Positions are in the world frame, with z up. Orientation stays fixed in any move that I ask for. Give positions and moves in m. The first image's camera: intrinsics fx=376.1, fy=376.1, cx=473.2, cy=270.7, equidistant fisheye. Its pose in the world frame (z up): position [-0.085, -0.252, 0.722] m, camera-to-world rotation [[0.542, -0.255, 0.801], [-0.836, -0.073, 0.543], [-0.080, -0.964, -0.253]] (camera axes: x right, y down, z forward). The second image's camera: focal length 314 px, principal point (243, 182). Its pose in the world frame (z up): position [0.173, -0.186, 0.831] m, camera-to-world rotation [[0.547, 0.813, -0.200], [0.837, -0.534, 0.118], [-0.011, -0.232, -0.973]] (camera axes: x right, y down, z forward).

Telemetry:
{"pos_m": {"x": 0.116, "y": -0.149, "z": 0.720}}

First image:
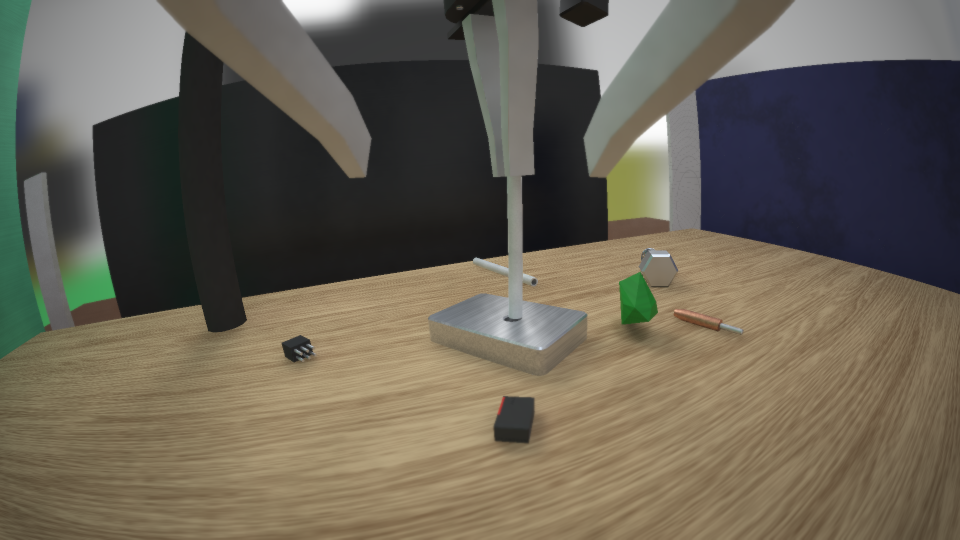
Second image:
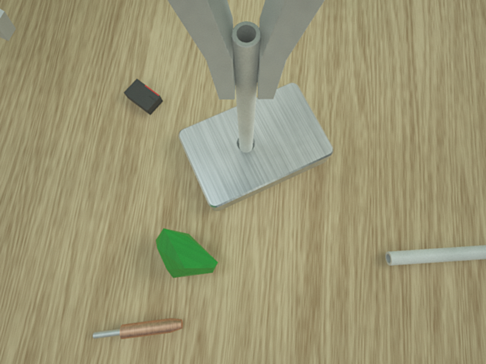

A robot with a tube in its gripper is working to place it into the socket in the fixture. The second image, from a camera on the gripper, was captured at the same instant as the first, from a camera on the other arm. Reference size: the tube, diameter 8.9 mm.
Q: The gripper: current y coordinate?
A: -0.149 m

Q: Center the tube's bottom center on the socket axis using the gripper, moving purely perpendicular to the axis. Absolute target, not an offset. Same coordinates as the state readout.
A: {"x": 0.114, "y": -0.148, "z": 0.720}
